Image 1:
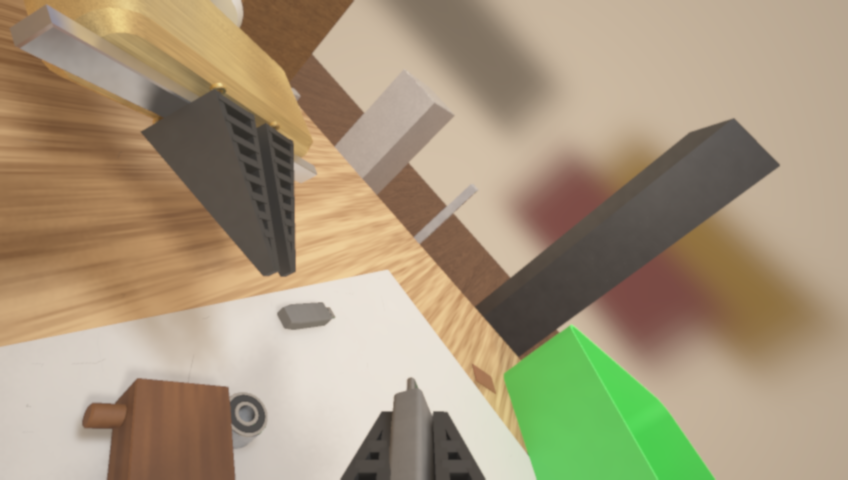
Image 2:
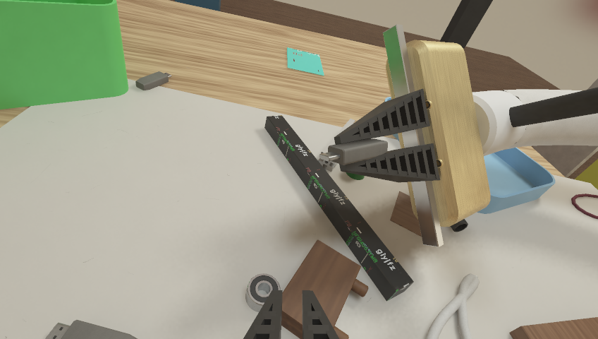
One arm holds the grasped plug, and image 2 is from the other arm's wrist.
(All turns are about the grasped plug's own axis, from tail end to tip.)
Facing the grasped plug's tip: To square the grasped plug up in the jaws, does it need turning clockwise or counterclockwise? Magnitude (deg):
18° counterclockwise
